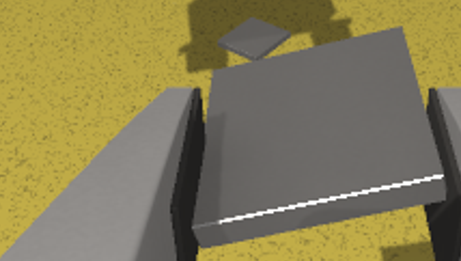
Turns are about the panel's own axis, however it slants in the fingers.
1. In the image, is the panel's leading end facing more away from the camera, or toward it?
Away
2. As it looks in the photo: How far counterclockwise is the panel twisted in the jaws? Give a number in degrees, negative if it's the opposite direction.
+14.9
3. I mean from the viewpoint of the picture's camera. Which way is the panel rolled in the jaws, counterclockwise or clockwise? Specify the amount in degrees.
14.9° counterclockwise
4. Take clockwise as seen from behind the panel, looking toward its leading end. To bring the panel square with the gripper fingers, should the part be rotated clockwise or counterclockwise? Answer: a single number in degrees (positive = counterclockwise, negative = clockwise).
-14.9
